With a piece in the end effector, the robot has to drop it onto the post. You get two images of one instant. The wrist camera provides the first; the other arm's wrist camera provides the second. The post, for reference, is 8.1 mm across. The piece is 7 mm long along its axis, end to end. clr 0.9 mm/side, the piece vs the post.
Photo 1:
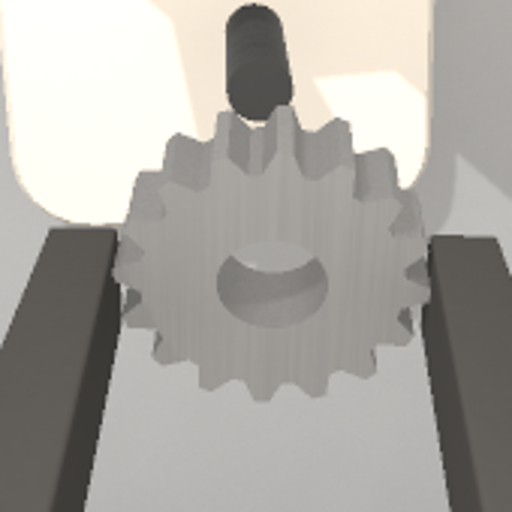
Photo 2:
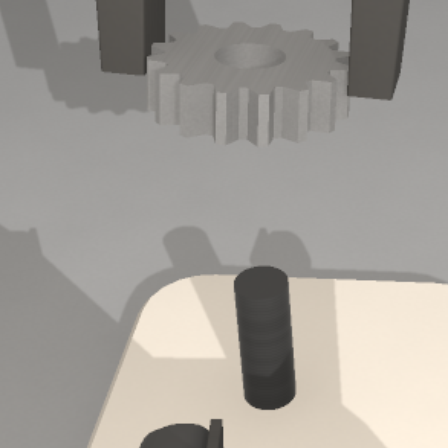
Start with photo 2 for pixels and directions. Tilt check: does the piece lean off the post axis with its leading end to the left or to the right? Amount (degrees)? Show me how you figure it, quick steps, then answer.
Leading end at [249, 105]
10 mm back along its center line: [250, 37]
If it were straight, that would be at [243, 41]
The difference has a component of 7.1 px to the right
At about 7.39 px/mm, that's 7.1 / 7.39 = 1.0 mm
Its back end leans asin(1.0 / 10) = 6° that way, so its leading end points to the left
So: Left, 6°

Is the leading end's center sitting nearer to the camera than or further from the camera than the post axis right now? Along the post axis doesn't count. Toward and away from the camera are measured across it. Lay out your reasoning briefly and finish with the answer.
Photo 2: leading end at [249, 105], post at [261, 282]
Photo 1: leading end at [273, 231], post at [260, 91]
Let g be the gap along the axis, d the offset away from photo 2's camera, and s the offset to the right in photo 2
s ≈ 0.4 mm
In photo 2 it looks 24.5 mm out along the axis: 0.8 g + 0.6 d = 24.5
In photo 1 it looks 13.2 mm out along the axis: 0.39 g + 0.91 d + 0.13 s = 13.2
Solving: g = 29.2 mm, d = 2.0 mm
So: Further

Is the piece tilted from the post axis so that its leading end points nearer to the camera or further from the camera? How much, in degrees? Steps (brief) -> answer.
If it were straight, the piece would be seen about 60° from end-on
It's seen about 67° from end-on
Its back end leans 67 - 60 = 7° further from the camera, so its leading end points nearer to the camera
So: Nearer, 7°
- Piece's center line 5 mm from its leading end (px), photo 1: [272, 267]
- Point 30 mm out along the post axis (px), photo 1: [273, 217]
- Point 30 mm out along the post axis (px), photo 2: [246, 108]
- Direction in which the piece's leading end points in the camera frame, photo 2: [-0.06, 0.92, 0.38]
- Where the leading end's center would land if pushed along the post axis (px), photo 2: [262, 275]
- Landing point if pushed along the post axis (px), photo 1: [260, 104]

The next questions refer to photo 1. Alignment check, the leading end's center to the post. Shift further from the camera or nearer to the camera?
Nearer

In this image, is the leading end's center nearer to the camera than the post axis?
No
